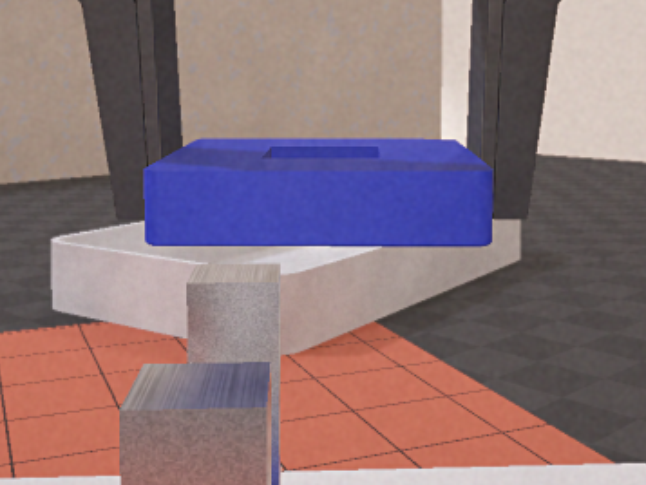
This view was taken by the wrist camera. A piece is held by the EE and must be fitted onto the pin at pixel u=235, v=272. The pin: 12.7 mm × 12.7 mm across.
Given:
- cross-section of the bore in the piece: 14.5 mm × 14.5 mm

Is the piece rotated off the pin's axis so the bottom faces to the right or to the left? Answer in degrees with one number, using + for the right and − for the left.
0

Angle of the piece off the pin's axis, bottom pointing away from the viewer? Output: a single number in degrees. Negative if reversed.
1

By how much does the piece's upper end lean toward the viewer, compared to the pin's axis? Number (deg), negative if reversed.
1

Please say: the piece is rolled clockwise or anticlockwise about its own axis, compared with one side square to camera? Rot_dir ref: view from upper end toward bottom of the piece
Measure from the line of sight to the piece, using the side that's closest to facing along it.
Clockwise

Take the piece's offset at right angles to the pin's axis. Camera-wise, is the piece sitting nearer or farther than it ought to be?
nearer

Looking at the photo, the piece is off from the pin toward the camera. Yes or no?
Yes

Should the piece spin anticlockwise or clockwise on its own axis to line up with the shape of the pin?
Anticlockwise

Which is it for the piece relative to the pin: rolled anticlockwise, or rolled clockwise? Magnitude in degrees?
3 deg clockwise

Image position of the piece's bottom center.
(323, 216)

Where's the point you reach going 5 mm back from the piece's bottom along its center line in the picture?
(323, 177)

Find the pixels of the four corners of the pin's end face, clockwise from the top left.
(196, 264), (280, 263), (278, 281), (186, 283)

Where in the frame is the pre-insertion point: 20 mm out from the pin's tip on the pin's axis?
(234, 135)

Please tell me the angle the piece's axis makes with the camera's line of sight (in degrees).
80

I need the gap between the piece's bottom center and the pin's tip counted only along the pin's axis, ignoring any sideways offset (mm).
11

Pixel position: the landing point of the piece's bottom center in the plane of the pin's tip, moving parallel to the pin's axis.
(323, 297)

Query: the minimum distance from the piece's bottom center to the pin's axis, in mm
20
